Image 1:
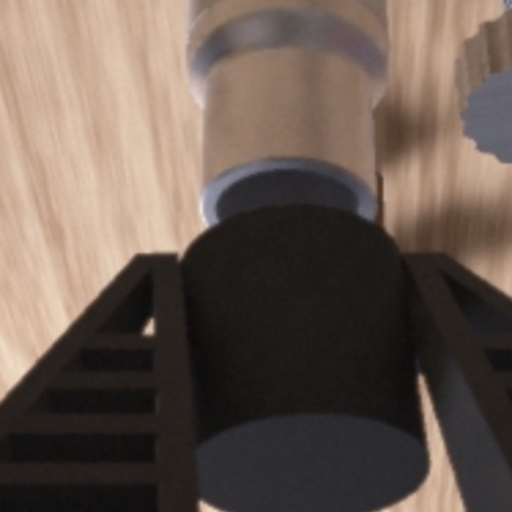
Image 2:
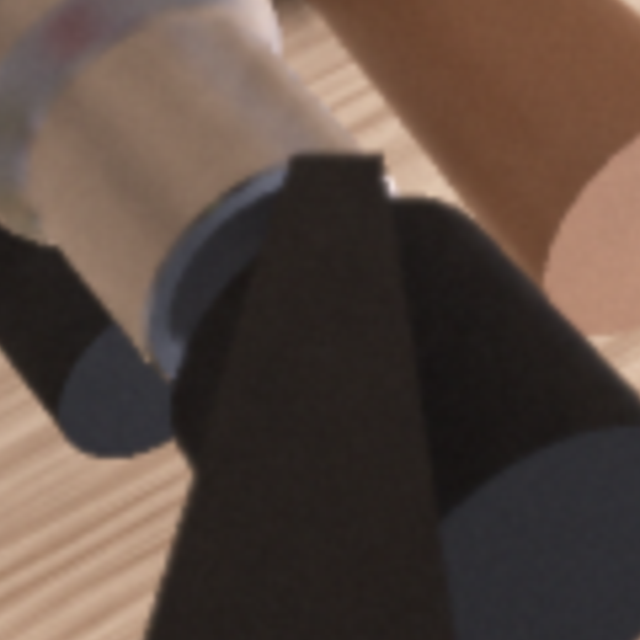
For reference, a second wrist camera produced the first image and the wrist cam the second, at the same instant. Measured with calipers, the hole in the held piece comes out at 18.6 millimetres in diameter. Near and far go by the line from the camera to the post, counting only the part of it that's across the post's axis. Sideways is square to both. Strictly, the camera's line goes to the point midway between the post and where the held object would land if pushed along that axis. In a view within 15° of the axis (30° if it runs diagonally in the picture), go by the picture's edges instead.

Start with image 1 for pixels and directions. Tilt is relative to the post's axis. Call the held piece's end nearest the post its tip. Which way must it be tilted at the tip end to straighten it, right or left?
right
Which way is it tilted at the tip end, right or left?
left
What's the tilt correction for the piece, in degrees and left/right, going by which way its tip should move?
4° right
